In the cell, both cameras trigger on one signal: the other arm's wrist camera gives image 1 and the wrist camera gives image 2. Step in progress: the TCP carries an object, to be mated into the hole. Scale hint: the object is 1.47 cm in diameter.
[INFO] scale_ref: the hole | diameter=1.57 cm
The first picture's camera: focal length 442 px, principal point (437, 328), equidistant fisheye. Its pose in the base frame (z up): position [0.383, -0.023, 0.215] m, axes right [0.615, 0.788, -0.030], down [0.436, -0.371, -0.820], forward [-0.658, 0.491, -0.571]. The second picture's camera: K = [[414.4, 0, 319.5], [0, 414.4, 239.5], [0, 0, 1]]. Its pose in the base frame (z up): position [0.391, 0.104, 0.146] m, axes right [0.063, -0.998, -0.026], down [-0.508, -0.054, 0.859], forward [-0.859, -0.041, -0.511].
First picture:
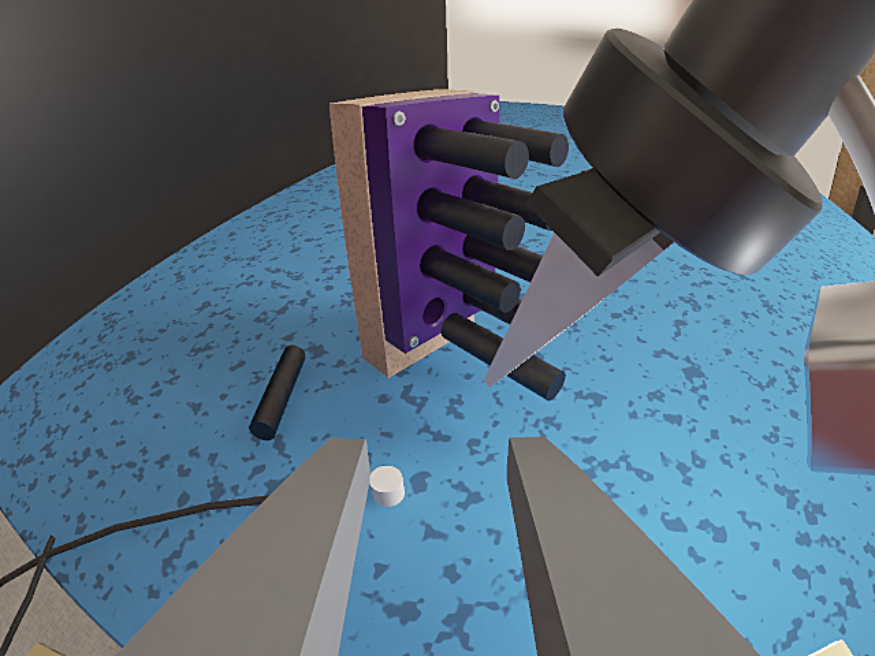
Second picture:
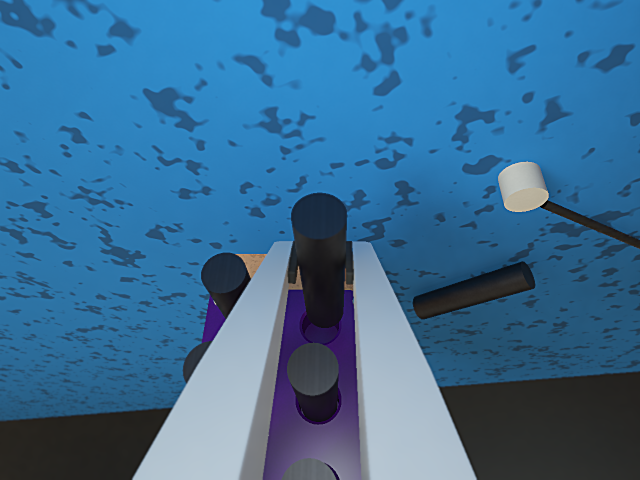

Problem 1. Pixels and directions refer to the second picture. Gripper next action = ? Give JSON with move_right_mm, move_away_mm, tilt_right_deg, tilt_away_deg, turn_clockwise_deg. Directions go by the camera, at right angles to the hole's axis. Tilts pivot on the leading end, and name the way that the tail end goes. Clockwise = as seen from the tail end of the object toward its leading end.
{"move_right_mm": -2.2, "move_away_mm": -0.7, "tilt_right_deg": 0, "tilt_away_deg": -1, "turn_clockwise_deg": 0}
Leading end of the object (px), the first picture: (451, 325)
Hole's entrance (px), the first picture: (435, 312)
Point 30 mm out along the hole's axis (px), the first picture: (476, 335)
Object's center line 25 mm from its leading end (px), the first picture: (487, 347)
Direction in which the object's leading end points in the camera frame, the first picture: [-0.69, -0.41, 0.60]
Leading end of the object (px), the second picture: (324, 310)
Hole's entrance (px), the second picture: (320, 324)
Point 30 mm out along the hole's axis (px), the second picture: (318, 296)
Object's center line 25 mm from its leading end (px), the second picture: (323, 282)
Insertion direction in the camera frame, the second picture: [0.03, 0.51, 0.86]
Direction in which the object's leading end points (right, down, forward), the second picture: [0.03, 0.52, 0.85]
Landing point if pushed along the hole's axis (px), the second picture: (325, 322)
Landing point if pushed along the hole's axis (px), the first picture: (432, 315)
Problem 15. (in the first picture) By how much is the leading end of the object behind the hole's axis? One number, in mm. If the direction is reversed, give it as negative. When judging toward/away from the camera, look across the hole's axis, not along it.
-1
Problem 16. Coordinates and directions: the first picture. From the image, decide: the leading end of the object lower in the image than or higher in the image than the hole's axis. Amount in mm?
2 mm lower
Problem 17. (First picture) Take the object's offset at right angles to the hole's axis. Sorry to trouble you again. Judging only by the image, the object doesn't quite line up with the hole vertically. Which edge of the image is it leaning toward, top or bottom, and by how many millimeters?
Bottom, 2 mm
